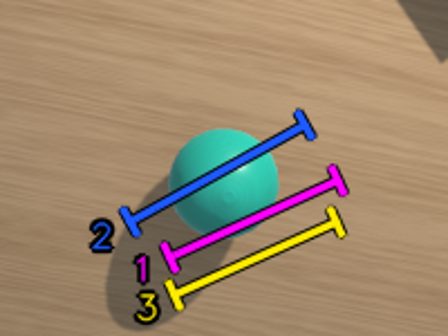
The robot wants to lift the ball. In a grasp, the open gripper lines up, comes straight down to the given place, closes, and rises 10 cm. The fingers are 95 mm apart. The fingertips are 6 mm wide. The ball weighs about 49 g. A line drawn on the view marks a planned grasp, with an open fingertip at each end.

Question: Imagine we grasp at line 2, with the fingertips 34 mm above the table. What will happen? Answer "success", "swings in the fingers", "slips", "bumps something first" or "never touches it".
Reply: success
